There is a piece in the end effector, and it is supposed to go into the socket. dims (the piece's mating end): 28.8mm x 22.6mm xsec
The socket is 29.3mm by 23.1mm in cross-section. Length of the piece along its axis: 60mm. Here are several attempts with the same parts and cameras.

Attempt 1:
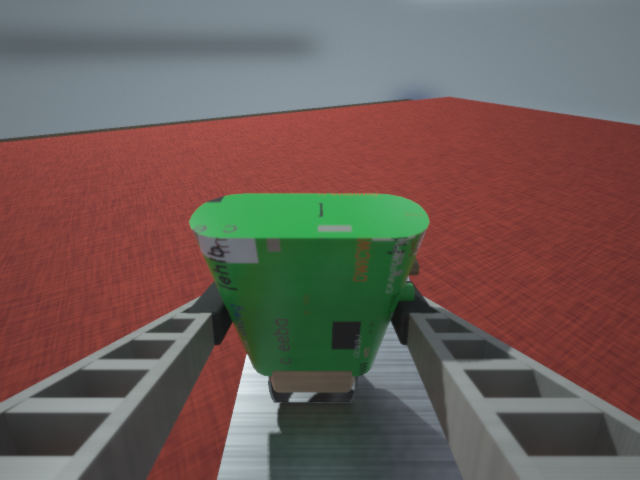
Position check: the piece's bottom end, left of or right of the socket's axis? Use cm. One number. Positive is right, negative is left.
0.00
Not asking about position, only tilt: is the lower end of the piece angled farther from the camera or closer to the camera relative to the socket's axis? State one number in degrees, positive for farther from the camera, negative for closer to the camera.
0.0
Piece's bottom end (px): (313, 370)
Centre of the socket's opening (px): (313, 376)
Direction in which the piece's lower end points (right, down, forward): [0.00, 0.84, 0.54]
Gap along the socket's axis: 0.36 cm

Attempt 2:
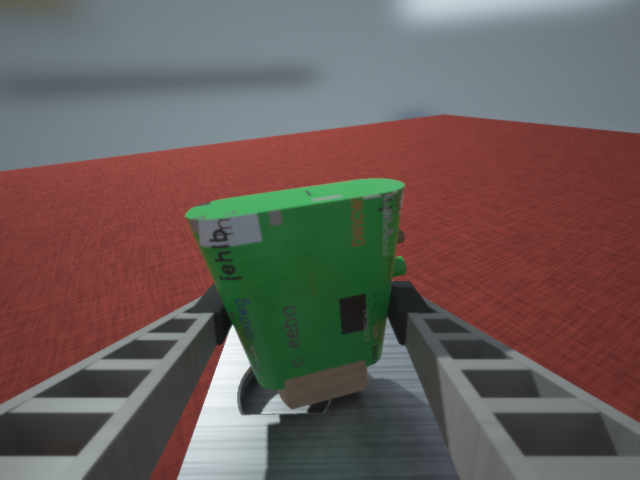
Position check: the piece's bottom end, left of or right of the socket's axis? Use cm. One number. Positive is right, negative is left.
1.20
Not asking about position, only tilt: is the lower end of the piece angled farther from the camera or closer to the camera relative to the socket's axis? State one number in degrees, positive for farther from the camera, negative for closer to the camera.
-8.5
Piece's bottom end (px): (322, 379)
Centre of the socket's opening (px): (285, 386)
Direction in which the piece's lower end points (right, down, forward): [0.10, 0.93, 0.35]
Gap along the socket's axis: 0.23 cm

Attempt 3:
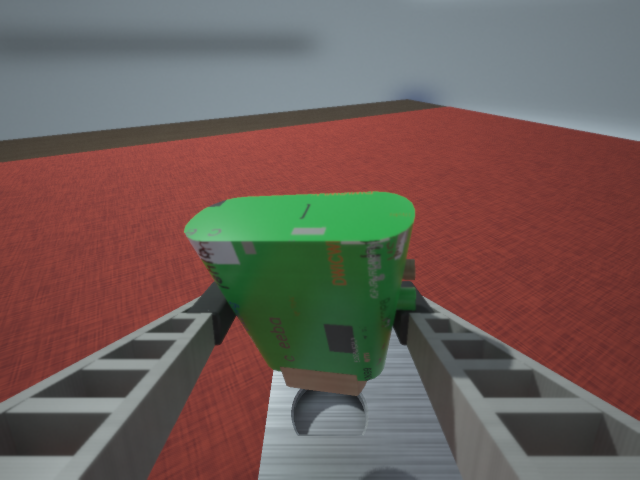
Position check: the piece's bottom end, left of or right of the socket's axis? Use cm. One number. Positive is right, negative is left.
-0.15
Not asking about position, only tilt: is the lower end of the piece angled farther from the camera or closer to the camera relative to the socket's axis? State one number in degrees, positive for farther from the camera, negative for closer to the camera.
0.5
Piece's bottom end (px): (326, 369)
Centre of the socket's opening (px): (329, 410)
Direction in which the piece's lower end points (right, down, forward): [0.14, 0.83, 0.54]
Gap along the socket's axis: 3.04 cm

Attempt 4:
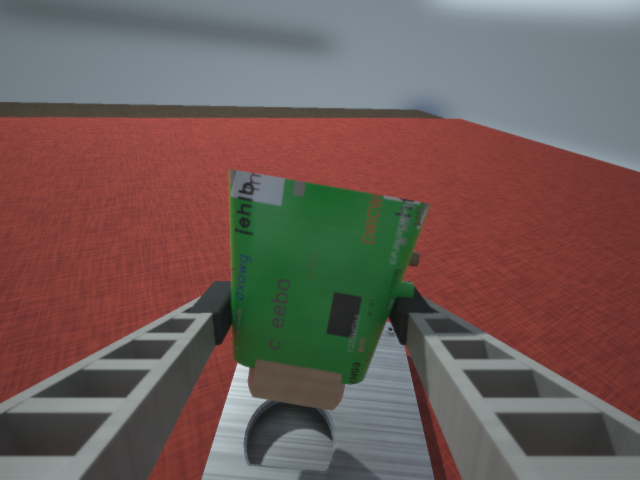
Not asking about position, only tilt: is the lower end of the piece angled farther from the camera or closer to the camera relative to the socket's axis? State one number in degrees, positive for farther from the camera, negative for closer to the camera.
-24.1
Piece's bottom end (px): (295, 386)
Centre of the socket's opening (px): (291, 436)
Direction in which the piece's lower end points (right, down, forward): [-0.17, 0.97, 0.15]
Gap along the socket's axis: 2.36 cm

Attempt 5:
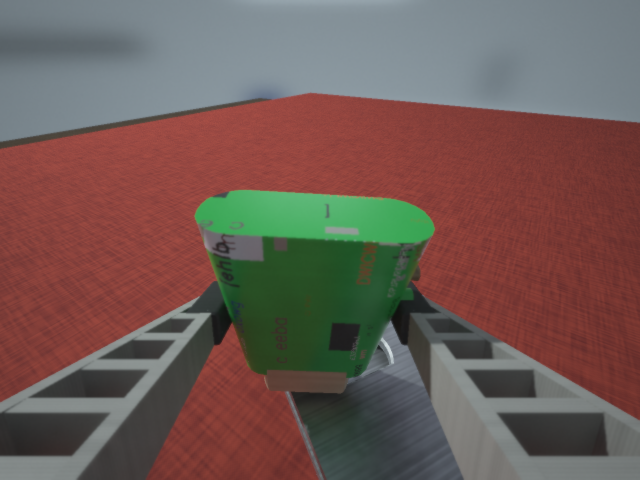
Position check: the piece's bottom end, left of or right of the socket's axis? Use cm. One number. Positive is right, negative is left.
-1.55
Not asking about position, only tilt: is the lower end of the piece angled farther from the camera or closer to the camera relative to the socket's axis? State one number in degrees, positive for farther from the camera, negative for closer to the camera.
0.0
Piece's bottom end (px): (306, 370)
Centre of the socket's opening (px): (350, 356)
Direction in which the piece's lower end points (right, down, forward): [-0.06, 0.84, 0.54]
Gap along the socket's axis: 0.33 cm

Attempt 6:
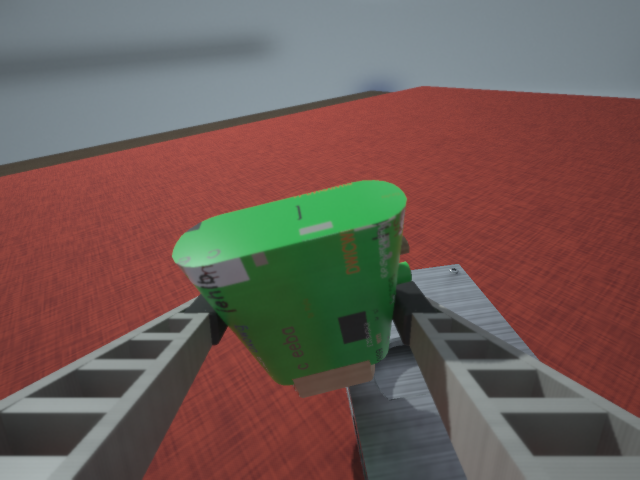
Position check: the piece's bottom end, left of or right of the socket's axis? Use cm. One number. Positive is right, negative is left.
-2.82
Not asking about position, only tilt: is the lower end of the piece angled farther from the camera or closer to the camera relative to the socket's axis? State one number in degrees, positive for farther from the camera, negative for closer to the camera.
2.3
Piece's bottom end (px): (332, 367)
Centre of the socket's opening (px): (413, 370)
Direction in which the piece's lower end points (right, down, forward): [0.19, 0.81, 0.55]
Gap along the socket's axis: 1.07 cm

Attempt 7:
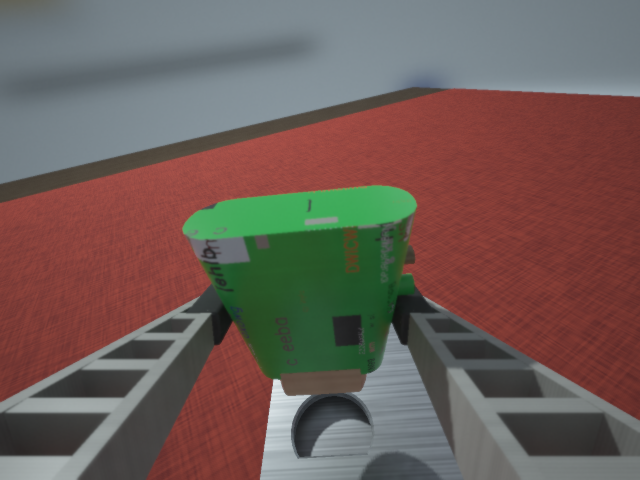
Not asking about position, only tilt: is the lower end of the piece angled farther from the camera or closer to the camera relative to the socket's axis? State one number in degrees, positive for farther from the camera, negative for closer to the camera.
-2.5
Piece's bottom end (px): (323, 372)
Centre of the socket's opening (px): (332, 428)
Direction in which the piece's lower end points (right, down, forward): [0.11, 0.86, 0.50]
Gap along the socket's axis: 2.75 cm

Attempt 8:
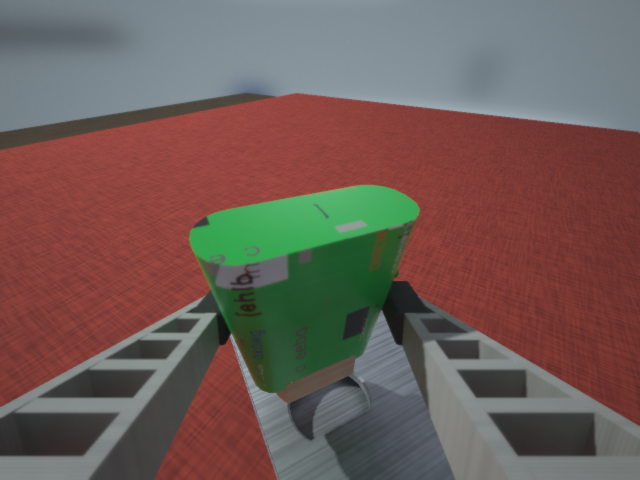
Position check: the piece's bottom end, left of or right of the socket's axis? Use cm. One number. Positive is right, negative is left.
-0.70
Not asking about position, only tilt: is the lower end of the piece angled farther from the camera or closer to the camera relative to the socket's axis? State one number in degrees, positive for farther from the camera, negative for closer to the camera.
0.9
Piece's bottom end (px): (310, 368)
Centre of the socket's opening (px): (329, 400)
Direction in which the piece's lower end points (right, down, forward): [-0.03, 0.82, 0.56]
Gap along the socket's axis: 1.54 cm
